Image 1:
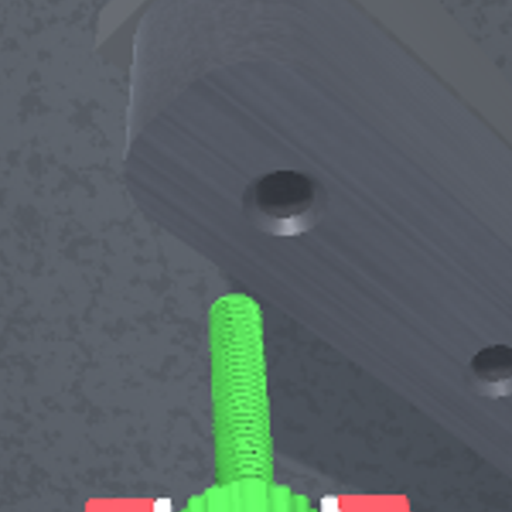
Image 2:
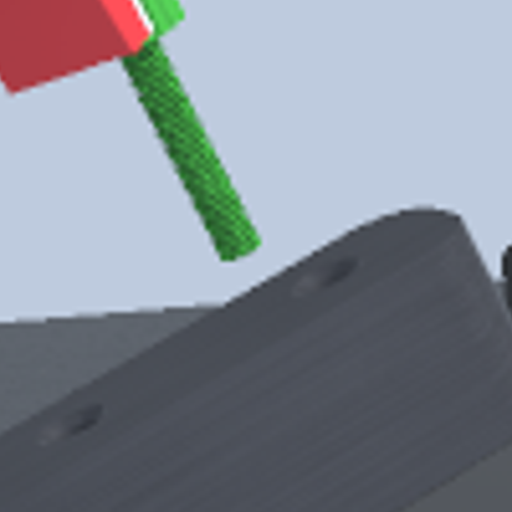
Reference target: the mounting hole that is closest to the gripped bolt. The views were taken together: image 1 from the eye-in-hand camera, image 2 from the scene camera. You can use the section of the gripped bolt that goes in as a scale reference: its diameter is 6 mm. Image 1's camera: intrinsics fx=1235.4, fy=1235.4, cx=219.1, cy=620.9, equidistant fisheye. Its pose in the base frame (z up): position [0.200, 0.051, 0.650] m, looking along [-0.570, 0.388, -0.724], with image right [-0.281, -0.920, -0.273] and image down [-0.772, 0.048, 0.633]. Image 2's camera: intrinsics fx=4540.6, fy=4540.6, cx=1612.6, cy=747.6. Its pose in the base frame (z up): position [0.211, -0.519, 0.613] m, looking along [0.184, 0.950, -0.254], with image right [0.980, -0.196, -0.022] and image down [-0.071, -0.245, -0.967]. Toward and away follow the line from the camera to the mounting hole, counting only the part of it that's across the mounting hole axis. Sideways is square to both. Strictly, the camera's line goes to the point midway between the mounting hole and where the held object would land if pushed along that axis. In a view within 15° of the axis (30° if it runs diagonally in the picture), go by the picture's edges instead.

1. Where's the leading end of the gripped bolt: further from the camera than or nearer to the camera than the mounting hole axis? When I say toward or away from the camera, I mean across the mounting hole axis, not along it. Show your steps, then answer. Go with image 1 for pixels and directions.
Image 1: tip at (235, 312), mounting hole at (285, 202)
Image 2: tip at (241, 250), mounting hole at (326, 275)
Let g be the gap along the axis, d the offset away from image 1's camera, and s the offset to the right in image 1
s ≈ -6.2 mm
In image 1 it looks 12.2 mm out along the axis: 0.61 g + 0.79 d + 0.03 s = 12.2
In image 2 it looks 7.5 mm out along the axis: 0.96 g + 0.12 d - 0.25 s = 7.5
Solving: g = 4.7 mm, d = 12.1 mm
Answer: Further

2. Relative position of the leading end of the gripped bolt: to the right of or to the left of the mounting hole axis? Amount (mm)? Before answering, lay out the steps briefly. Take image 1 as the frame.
Tip at (235, 312), mounting hole at (285, 202)
Gap along the axis ≈ 4.7 mm
Pushed straight in, it lands at (234, 285)
Its miss has a component of 54.8 px to the left
Scale that way ≈ 8.89 px/mm
Offset = 54.8 / 8.89 = 6.2 mm
Answer: Left, 6.2 mm
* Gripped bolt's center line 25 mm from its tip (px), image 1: (244, 477)
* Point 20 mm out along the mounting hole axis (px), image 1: (294, 326)
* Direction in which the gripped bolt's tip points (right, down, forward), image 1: [-0.03, -0.82, 0.57]
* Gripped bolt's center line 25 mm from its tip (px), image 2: (155, 81)
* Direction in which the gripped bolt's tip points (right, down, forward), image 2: [0.30, 0.82, 0.49]
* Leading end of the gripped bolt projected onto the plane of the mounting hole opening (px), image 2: (257, 282)

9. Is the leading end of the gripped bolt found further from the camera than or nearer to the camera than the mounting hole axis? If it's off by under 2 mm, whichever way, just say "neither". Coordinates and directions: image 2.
Further
